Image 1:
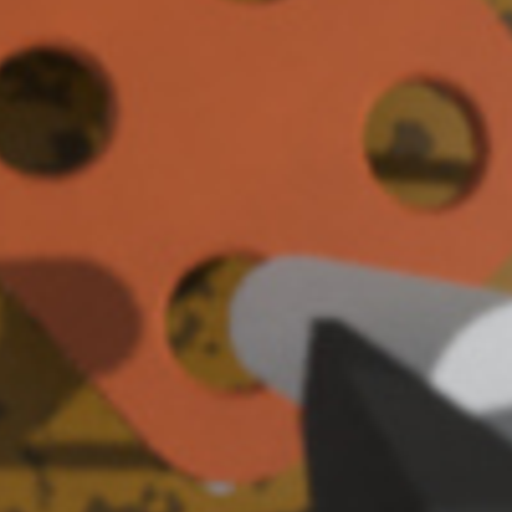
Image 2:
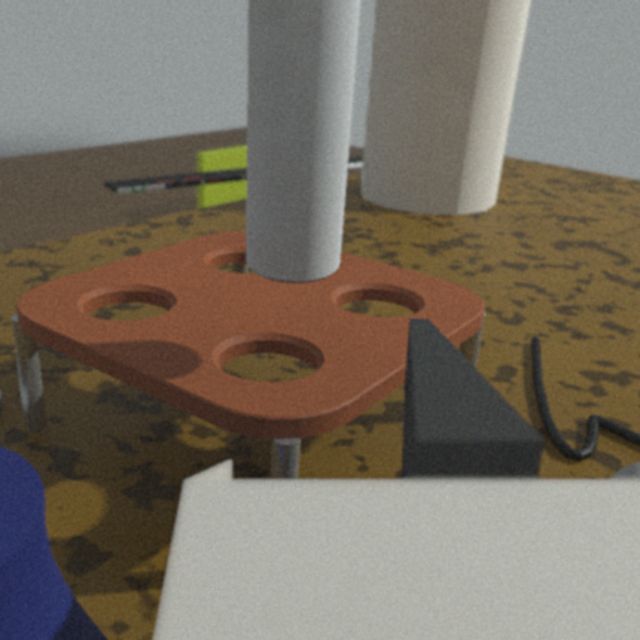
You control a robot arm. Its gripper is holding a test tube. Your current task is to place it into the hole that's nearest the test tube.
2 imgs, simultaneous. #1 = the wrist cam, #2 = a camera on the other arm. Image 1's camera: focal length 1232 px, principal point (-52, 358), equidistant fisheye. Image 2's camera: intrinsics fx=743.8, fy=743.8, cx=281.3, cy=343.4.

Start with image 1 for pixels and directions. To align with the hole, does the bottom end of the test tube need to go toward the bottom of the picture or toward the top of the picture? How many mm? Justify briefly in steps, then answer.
Tip at (292, 321), hole at (231, 322)
Gap along the axis ≈ 18.7 mm
Pushed straight in, it lands at (258, 321)
Its miss has a component of 0.8 px toward the top of the picture
Scale that way ≈ 6.86 px/mm
Offset = 0.8 / 6.86 = 0.1 mm
Answer: 0.1 mm down
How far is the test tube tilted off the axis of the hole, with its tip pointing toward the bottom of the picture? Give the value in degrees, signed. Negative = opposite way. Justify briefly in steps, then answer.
Tip at (292, 321)
50 mm back along its center line: (420, 373)
If it were straight, that would be at (433, 319)
The difference has a component of 54.7 px toward the bottom of the picture
At about 10.87 px/mm, that's 54.7 / 10.87 = 5.0 mm
Its rear end leans asin(5.0 / 50) = 6° that way, so its tip points toward the top of the picture
Answer: -6
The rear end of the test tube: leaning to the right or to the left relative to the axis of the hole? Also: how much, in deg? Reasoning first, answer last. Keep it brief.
Tip at (292, 321)
50 mm back along its center line: (420, 373)
If it were straight, that would be at (433, 319)
The difference has a component of 11.8 px to the left
At about 9.85 px/mm, that's 11.8 / 9.85 = 1.2 mm
Its rear end leans asin(1.2 / 50) = 1° that way, so its tip points to the right
Answer: 1° left
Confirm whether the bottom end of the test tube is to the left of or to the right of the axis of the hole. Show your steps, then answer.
Tip at (292, 321), hole at (231, 322)
Gap along the axis ≈ 18.7 mm
Pushed straight in, it lands at (258, 321)
Its miss has a component of 27.1 px to the right
Scale that way ≈ 6.61 px/mm
Offset = 27.1 / 6.61 = 4.1 mm
Answer: right
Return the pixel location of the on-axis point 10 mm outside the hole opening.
(247, 322)
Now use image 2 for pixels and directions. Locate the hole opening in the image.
(268, 355)
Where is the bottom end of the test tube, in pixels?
(292, 265)
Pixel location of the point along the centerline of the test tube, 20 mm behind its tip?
(297, 160)
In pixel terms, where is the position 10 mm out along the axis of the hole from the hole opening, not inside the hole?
(269, 308)
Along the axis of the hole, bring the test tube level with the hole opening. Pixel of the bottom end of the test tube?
(288, 354)
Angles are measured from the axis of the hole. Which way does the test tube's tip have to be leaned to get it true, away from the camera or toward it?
Toward
